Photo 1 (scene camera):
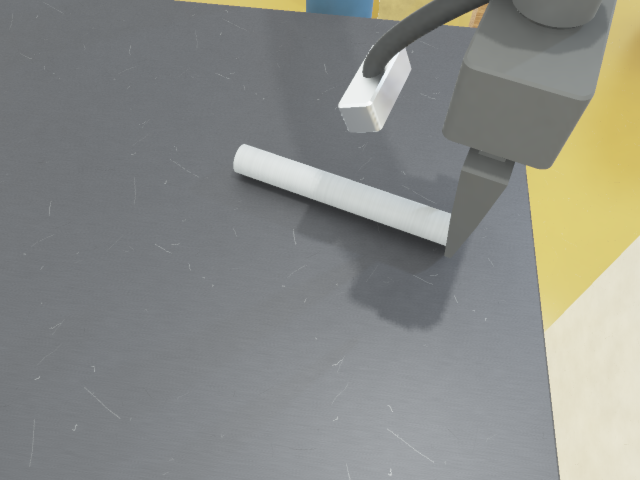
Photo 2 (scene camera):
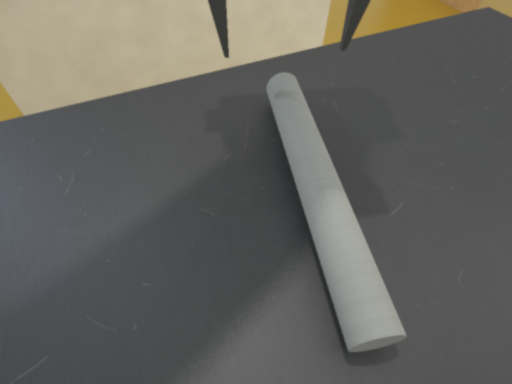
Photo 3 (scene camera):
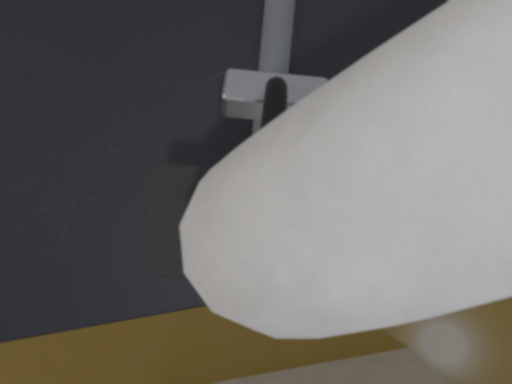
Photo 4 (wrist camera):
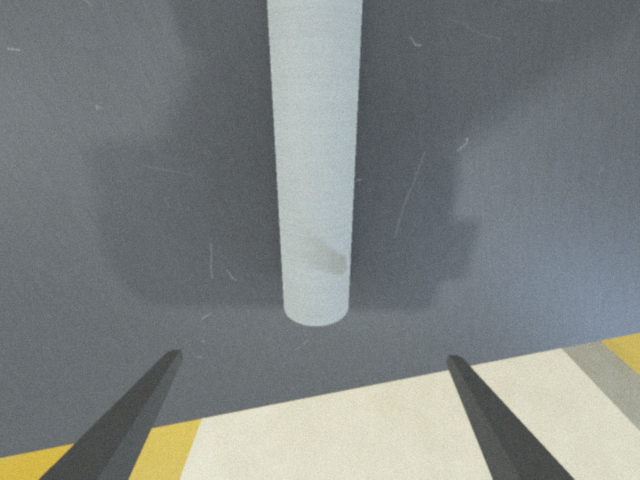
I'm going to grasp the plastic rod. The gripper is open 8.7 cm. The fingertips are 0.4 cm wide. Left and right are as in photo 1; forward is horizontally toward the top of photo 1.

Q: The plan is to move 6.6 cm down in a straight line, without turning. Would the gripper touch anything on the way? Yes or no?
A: Yes
